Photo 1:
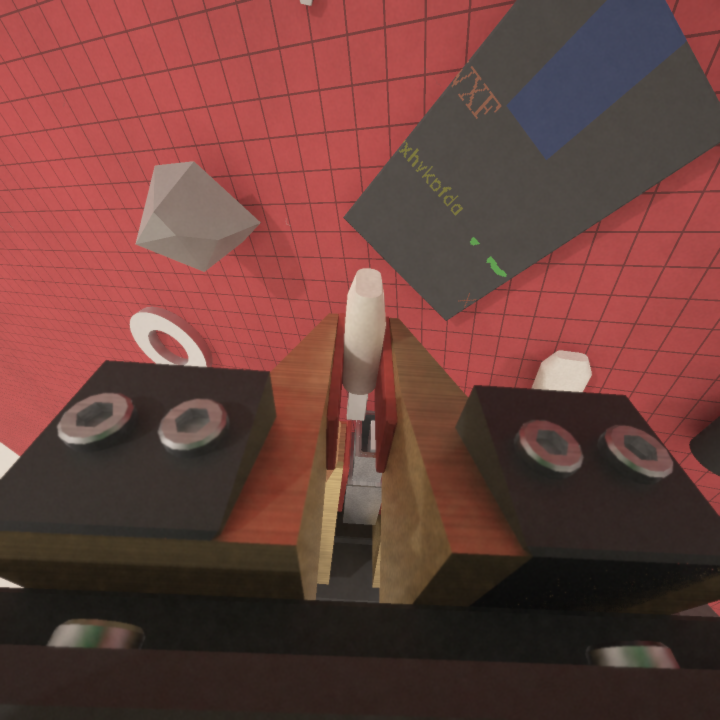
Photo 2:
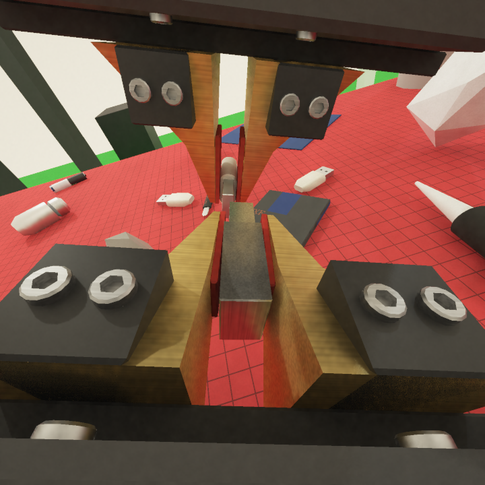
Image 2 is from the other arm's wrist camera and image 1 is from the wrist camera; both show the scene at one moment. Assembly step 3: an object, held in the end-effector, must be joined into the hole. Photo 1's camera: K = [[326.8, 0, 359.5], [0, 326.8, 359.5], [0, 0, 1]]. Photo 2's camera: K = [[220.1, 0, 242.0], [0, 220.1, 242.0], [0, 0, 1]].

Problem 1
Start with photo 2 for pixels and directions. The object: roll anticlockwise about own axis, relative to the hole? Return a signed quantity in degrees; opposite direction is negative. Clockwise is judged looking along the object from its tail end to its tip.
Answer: 1
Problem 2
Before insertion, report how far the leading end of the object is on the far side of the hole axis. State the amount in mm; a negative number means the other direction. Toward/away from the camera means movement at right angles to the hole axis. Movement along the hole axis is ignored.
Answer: 1.5
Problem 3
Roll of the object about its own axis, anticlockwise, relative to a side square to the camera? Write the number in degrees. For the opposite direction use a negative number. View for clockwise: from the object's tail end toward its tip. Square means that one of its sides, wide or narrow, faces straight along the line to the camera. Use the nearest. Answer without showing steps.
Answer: 0
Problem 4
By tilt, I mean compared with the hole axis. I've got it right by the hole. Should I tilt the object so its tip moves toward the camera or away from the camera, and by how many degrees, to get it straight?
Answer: Tip toward the camera, 3°
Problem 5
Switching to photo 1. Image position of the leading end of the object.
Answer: (356, 401)
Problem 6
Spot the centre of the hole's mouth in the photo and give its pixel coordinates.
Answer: (370, 432)
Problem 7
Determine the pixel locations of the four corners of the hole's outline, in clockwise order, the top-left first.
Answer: (362, 414), (379, 415), (379, 453), (361, 451)
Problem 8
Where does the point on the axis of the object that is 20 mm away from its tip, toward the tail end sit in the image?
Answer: (362, 344)
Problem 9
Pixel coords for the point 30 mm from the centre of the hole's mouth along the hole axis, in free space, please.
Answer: (384, 351)
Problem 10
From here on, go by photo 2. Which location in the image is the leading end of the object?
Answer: (227, 207)
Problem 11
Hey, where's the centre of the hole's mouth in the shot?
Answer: (239, 220)
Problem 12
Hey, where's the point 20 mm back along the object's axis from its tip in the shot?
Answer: (228, 182)
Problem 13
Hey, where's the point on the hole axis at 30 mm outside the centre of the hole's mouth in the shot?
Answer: (238, 182)
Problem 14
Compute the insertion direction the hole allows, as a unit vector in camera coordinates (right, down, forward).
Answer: [0.03, 0.67, -0.74]
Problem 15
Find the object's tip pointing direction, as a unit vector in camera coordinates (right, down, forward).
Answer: [0.02, 0.71, -0.71]
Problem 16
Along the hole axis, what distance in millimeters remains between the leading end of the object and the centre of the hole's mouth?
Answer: 11.0 mm
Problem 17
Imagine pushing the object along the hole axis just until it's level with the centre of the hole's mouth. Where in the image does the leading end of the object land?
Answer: (226, 223)
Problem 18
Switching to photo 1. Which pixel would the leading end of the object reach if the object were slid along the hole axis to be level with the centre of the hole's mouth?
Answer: (353, 426)
